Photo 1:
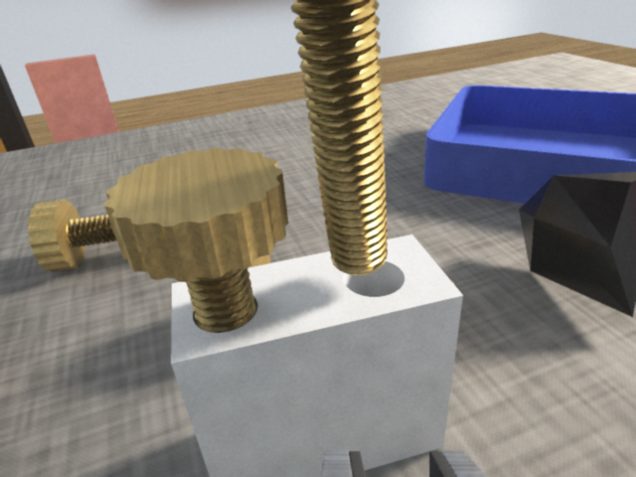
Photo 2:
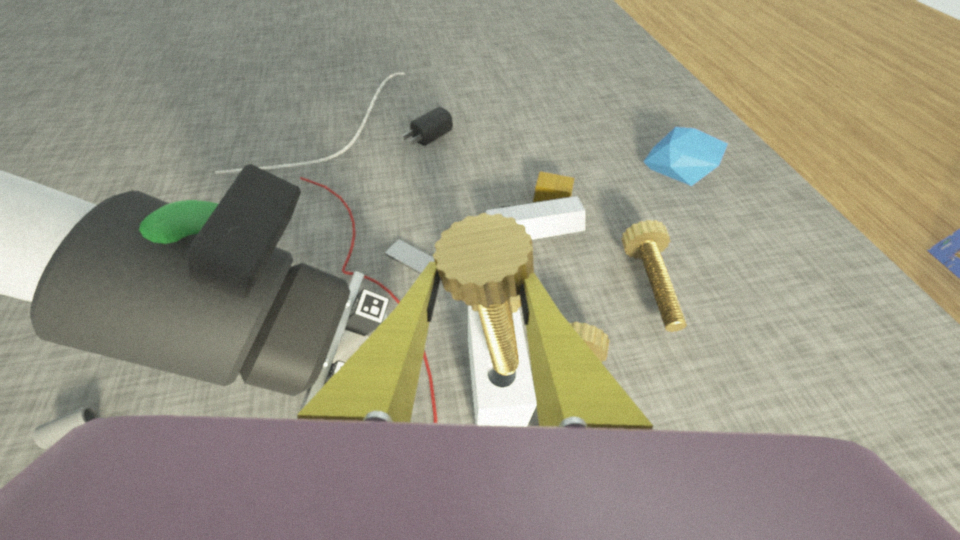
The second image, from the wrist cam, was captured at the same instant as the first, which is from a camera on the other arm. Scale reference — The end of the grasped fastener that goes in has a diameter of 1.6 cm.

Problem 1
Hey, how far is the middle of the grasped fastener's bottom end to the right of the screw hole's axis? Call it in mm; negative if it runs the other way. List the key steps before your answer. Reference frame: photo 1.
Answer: Bottom at [359, 255], screw hole at [373, 277]
Gap along the axis ≈ 6.7 mm
Pushed straight in, it lands at [359, 275]
Its miss has a component of 14.1 px to the left
Scale that way ≈ 3.59 px/mm
Offset = 14.1 / 3.59 = 3.9 mm
Final answer: -3.9

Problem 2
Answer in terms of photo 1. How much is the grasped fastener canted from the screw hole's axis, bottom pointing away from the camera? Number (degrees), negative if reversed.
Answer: 11

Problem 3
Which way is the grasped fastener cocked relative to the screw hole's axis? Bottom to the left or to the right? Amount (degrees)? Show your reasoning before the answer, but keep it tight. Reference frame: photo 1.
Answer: Bottom at [359, 255]
50 mm back along its center line: [342, 81]
If it were straight, that would be at [354, 65]
The difference has a component of 11.2 px to the left
At about 4.81 px/mm, that's 11.2 / 4.81 = 2.3 mm
Its rear end leans asin(2.3 / 50) = 3° that way, so its bottom points to the right
Final answer: Right, 3 degrees

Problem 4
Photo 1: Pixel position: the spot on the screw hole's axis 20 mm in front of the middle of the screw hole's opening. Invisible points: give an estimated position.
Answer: [373, 215]

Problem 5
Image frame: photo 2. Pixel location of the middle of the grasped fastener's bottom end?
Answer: [505, 362]

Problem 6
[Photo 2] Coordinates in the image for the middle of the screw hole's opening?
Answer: [501, 373]

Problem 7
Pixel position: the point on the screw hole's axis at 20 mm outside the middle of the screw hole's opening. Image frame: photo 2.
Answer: [504, 359]

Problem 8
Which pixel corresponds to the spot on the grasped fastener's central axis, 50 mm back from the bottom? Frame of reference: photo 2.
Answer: [495, 311]

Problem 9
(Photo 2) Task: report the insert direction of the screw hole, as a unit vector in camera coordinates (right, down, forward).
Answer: [-0.02, 0.59, 0.81]

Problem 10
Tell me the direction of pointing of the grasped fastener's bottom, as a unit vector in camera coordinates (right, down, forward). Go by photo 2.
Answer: [0.15, 0.65, 0.74]

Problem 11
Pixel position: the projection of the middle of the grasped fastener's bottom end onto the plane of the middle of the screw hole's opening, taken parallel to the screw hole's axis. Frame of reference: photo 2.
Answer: [504, 367]

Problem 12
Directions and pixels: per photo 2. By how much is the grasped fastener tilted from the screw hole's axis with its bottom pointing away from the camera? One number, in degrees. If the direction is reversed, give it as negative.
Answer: -3

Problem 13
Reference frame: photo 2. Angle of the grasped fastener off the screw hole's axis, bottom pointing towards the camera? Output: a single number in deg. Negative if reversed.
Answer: 3
